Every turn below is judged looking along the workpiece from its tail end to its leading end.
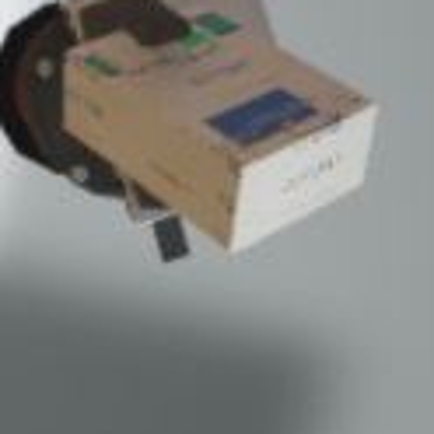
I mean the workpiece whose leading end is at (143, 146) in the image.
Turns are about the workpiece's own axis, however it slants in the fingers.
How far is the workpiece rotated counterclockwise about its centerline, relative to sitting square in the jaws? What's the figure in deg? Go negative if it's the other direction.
+31.8
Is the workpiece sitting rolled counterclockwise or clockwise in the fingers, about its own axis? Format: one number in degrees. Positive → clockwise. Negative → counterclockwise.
-31.8
